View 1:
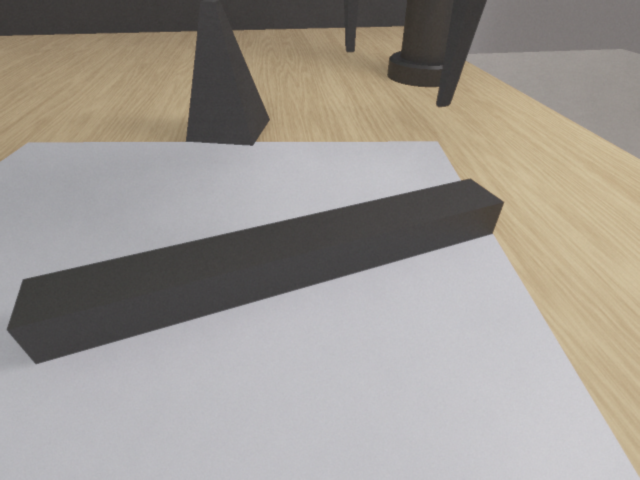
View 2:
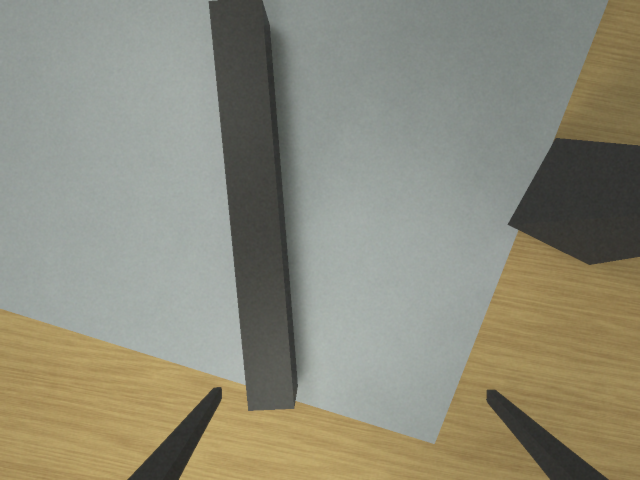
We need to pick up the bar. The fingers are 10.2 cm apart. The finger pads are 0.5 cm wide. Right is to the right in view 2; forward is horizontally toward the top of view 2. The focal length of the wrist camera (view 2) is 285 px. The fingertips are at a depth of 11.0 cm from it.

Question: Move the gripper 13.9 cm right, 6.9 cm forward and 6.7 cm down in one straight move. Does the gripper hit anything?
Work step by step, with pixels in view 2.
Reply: Path of the gripper's tip: (352, 393) to (581, 212)
Height above the table: 7.7 cm to 1.0 cm
After 11.4 cm, a finger hits the pyramid at (634, 251).
Answer: Yes

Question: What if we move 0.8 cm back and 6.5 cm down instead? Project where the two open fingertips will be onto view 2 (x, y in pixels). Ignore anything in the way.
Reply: (260, 337) and (426, 338)

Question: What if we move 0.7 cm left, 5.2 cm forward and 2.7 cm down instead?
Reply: (223, 251) and (444, 250)

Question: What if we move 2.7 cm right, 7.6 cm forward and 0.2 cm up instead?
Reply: (288, 194) and (581, 192)

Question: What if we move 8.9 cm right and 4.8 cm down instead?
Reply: (413, 339) and (603, 340)

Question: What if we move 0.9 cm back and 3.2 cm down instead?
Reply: (245, 369) and (449, 371)

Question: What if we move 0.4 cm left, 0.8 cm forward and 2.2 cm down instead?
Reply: (229, 346) and (450, 347)
